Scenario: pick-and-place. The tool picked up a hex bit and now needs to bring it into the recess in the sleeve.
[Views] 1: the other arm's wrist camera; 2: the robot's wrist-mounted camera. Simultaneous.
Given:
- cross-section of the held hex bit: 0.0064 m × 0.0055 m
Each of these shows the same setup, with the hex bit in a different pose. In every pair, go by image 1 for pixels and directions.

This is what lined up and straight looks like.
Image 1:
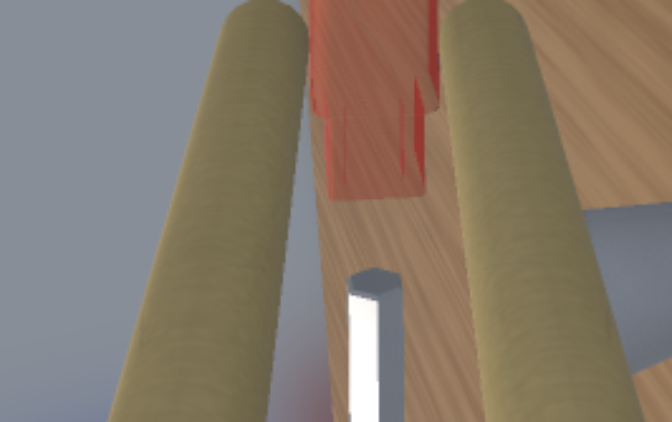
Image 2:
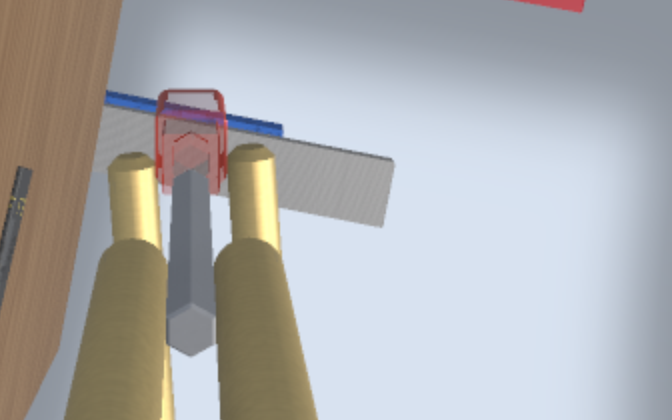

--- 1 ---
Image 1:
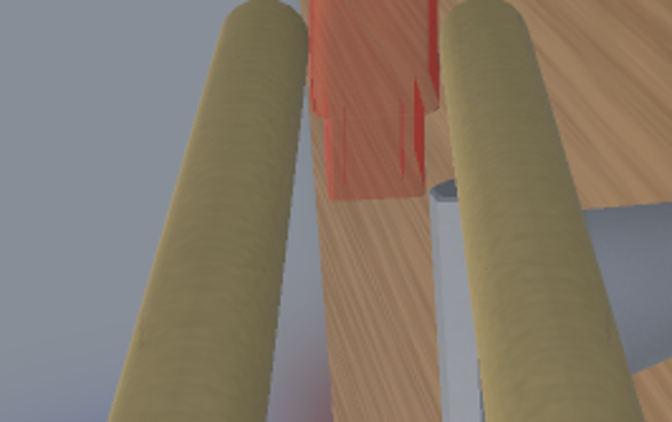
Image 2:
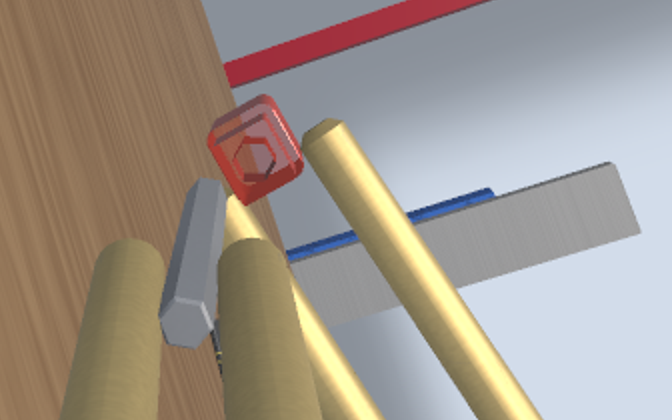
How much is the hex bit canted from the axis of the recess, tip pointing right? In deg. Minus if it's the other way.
-2.8

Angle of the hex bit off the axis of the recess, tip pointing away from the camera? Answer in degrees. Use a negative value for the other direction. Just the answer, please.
5.1

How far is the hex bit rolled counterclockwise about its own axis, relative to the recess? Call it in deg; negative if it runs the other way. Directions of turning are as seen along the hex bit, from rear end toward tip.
-9.1

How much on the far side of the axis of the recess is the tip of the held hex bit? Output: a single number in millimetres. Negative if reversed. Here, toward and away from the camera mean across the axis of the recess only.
0

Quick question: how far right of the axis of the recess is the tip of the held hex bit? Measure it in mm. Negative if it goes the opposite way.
9
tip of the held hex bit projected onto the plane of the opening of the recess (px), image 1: (458,174)
